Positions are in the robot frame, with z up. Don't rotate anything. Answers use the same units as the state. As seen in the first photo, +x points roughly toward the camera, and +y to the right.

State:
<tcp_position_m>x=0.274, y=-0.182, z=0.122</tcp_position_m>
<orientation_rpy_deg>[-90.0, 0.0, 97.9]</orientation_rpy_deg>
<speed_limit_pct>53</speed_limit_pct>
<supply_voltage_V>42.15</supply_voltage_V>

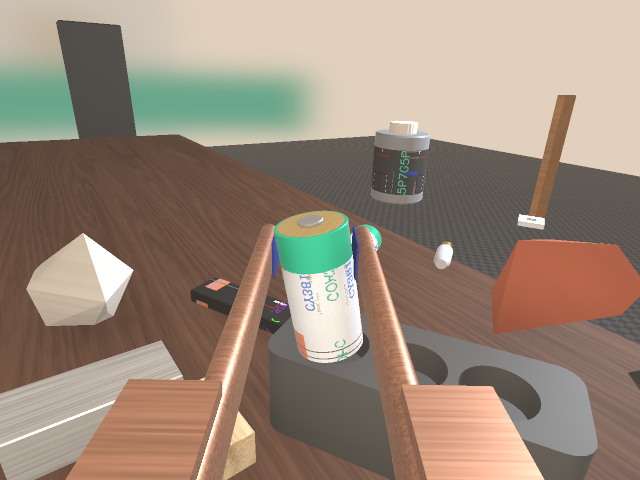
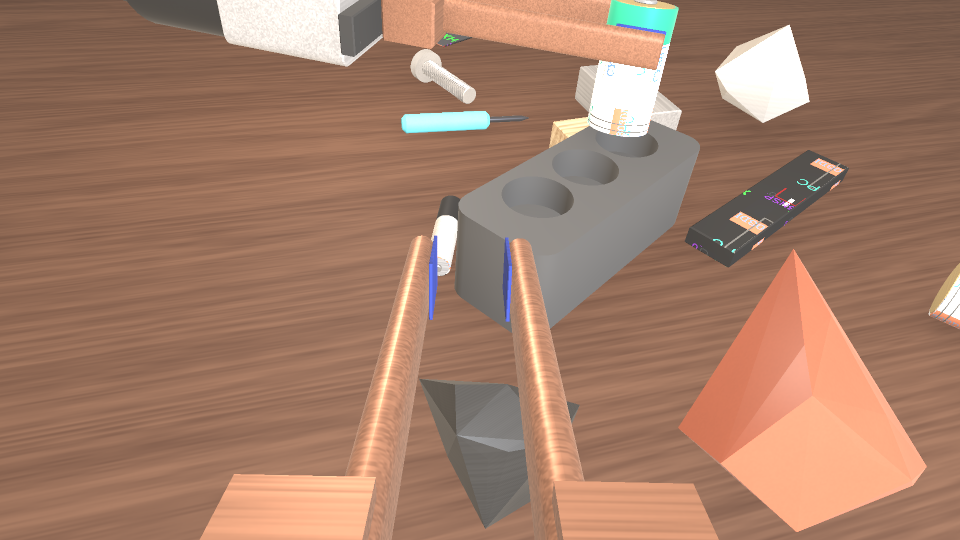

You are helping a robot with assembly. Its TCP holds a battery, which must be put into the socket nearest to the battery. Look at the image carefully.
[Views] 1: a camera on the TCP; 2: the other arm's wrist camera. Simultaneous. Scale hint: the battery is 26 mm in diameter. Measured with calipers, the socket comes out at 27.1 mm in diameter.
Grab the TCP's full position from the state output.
x=0.274, y=-0.182, z=0.122
